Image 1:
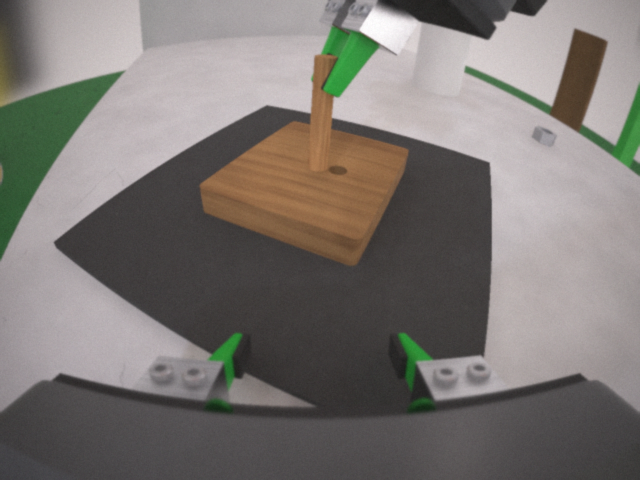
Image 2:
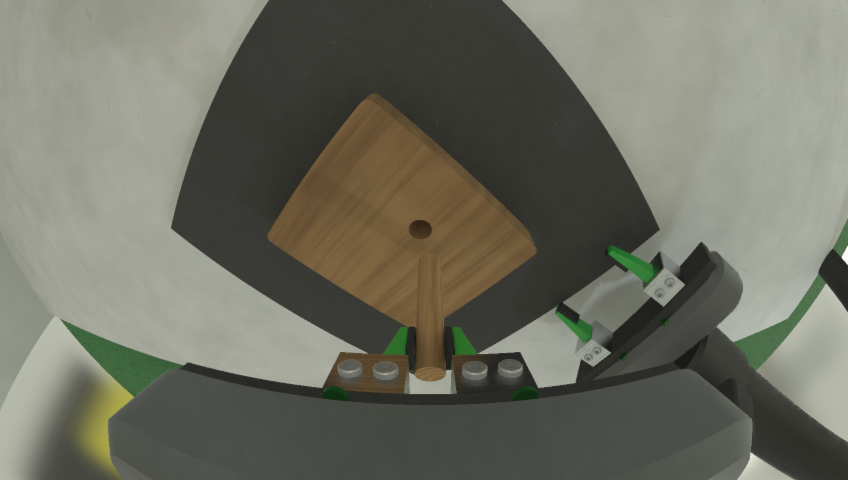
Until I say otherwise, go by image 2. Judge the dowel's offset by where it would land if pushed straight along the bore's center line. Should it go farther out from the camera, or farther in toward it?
Farther in toward the camera, 12.6 mm.

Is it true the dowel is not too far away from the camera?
No

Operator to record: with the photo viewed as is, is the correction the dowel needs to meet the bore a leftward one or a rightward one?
Leftward
